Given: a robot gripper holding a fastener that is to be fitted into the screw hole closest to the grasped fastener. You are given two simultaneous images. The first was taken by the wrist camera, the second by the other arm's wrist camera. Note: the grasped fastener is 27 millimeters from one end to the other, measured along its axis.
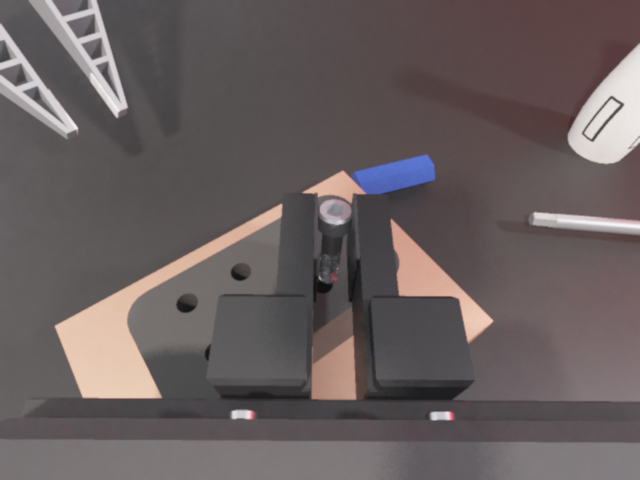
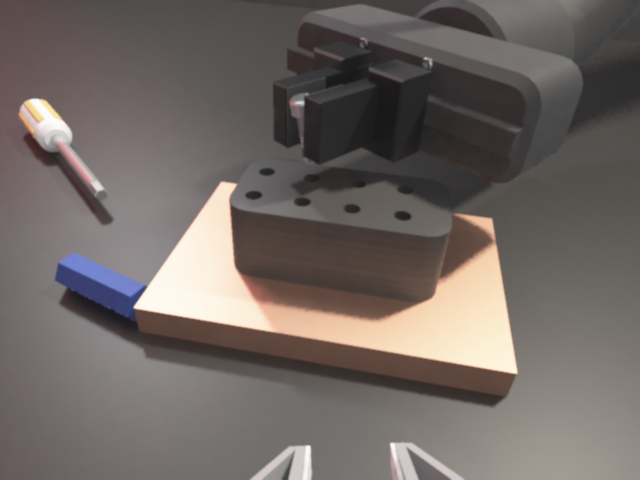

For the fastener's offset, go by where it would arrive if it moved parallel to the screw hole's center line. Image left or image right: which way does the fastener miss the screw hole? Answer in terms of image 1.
Image right
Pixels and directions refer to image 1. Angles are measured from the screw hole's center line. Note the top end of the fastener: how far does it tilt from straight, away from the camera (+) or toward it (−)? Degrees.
11°
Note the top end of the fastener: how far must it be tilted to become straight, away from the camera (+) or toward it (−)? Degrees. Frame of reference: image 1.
-11°
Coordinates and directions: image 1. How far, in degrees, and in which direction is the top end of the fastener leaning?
2° to the right
